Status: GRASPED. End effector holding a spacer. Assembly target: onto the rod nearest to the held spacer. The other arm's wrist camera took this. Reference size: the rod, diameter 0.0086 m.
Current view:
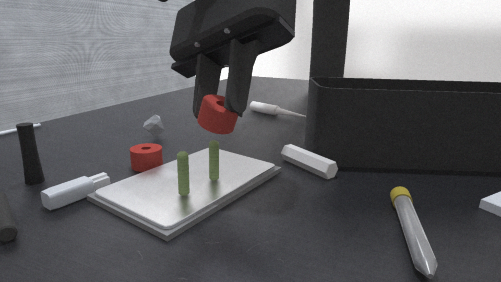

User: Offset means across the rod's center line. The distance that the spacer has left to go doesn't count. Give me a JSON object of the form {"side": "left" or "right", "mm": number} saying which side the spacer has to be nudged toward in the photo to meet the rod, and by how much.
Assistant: {"side": "left", "mm": 2}
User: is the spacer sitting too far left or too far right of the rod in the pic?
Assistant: too far right
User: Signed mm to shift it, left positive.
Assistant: 2 mm
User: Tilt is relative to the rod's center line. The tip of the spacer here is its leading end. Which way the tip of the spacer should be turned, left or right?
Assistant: It should be turned to the right.
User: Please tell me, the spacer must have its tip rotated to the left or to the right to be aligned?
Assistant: To the right.
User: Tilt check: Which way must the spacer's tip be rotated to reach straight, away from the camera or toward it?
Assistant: The tip must be rotated 14° toward the camera.
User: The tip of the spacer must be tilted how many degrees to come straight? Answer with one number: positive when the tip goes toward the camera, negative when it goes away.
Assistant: +14°
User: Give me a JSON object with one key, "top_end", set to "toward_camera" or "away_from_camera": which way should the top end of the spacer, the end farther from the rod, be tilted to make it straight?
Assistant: {"top_end": "away_from_camera"}
